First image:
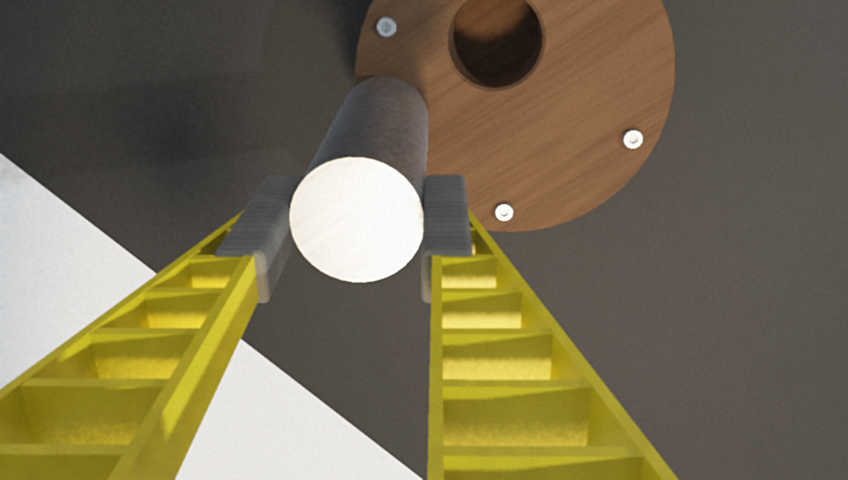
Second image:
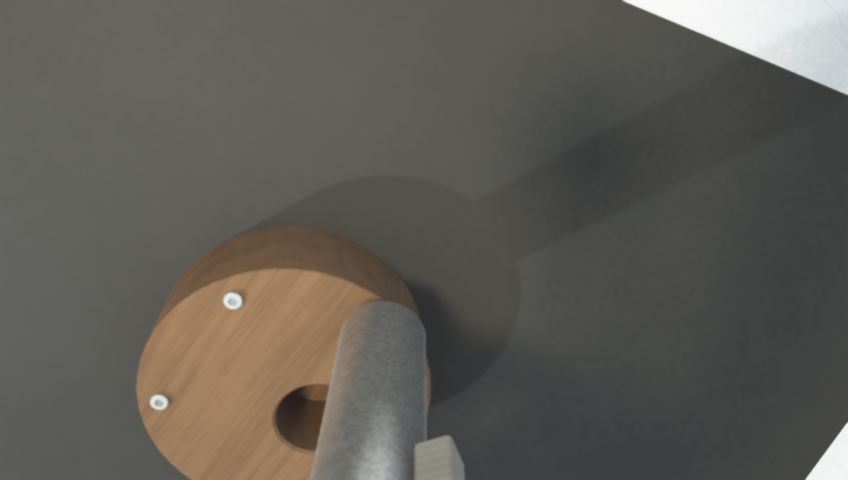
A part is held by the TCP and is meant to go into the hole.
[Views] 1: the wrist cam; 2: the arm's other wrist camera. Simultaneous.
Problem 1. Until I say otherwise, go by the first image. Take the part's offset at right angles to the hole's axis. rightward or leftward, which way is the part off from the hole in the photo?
leftward

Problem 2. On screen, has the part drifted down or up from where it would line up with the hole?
Down

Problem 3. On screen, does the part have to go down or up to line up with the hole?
Up

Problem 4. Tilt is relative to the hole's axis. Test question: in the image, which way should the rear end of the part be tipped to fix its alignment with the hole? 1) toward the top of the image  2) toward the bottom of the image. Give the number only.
1

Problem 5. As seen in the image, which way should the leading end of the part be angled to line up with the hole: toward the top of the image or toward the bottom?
bottom

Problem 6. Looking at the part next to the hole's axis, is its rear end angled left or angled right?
Right

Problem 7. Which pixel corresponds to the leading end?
(384, 120)

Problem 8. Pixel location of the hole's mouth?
(494, 40)

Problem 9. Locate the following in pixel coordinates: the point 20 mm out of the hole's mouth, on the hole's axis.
(493, 47)

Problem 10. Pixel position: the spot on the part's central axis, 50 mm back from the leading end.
(371, 169)

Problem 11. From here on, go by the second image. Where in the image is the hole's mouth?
(317, 420)

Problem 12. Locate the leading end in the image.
(383, 338)

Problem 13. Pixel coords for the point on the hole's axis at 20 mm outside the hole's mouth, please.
(315, 459)

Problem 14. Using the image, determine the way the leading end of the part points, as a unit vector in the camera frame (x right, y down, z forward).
[0.00, -0.40, 0.92]

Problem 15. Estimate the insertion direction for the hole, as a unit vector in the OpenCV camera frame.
[-0.10, -0.42, 0.90]

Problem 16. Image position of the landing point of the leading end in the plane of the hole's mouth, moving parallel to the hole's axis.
(382, 332)

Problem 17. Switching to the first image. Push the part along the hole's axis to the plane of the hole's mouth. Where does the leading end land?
(386, 118)

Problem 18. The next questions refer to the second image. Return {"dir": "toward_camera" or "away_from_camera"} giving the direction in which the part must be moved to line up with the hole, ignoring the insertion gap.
{"dir": "away_from_camera"}

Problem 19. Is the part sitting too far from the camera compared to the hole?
No

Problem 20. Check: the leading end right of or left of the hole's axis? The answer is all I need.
Right

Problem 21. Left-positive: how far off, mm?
-22.7 mm

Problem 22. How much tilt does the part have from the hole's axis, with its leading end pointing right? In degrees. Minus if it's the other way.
6

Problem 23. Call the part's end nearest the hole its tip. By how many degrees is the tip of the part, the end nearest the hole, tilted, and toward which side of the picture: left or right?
6° to the right

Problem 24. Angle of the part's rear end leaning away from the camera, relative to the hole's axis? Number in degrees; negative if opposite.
-1
